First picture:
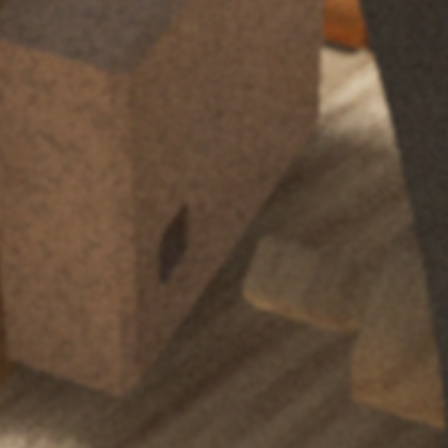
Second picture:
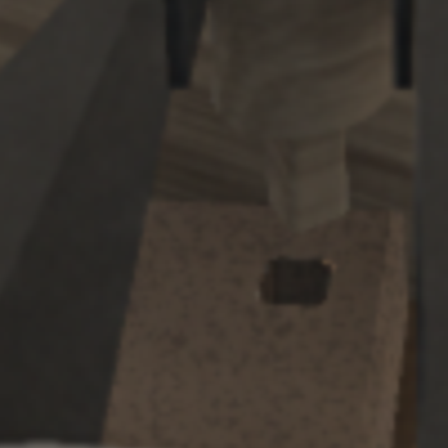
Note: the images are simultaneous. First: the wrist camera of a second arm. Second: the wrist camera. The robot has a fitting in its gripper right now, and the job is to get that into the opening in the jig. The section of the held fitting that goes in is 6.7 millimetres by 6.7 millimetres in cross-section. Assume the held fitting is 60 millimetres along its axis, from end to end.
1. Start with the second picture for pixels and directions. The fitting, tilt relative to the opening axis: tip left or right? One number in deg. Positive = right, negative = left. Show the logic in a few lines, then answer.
Tip at (307, 207)
20 mm back along its center line: (304, 39)
If it were straight, that would be at (301, 38)
The difference has a component of 2.4 px right
At about 9.72 px/mm, that's 2.4 / 9.72 = 0.2 mm
Its rear end leans asin(0.2 / 20) = 1° that way, so its tip points left
Answer: -1
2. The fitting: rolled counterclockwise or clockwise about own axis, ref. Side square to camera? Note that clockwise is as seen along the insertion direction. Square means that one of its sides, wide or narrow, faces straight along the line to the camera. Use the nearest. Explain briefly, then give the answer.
Across its tip, its midline runs from (278, 218) to (334, 196)
Square to the camera, that would run from (275, 208) to (338, 205)
So it's rolled about 27° counterclockwise
Answer: Counterclockwise
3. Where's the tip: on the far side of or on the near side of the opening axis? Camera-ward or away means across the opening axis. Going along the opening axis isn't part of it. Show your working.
The second picture: tip at (307, 207), opening at (296, 280)
The first picture: tip at (258, 270), opening at (174, 244)
Let g be the gap along the axis, d the offset away from the second picture's camera, and s the offset to the right in the second picture
s ≈ 1.4 mm
In the second picture it looks 7.0 mm out along the axis: 0.78 g + 0.62 d = 7.0
In the first picture it looks 0.0 mm across the axis (down is positive): 0.59 d + 0.81 s = 0.0
Solving: g = 10.5 mm, d = -1.9 mm
Answer: Near side
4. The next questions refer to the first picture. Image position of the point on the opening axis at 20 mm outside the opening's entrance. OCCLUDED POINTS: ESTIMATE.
(349, 297)
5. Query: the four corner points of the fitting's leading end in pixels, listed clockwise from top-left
(262, 231), (277, 248), (255, 308), (239, 293)
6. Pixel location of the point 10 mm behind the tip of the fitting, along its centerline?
(348, 298)
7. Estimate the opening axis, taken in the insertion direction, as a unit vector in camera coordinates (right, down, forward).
[-0.89, -0.29, 0.35]
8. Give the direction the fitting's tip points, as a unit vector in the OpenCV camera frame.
[-0.89, -0.29, 0.36]
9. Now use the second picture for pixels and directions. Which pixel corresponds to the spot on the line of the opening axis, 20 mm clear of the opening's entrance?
(290, 118)
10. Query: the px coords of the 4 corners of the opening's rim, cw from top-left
(269, 256), (333, 259), (324, 305), (257, 302)
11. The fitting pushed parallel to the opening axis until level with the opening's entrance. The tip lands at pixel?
(309, 292)
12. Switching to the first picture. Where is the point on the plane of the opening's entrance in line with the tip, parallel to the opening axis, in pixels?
(167, 242)
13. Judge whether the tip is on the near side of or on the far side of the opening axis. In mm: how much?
2.5 mm to the near side
